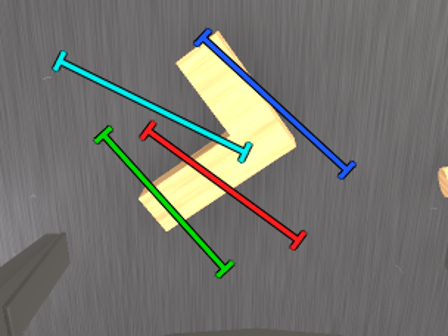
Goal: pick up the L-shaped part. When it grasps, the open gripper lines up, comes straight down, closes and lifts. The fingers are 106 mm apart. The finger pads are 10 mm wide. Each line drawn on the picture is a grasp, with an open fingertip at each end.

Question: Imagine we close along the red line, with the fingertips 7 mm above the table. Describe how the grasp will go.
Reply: It's held firmly, and lifts cleanly.
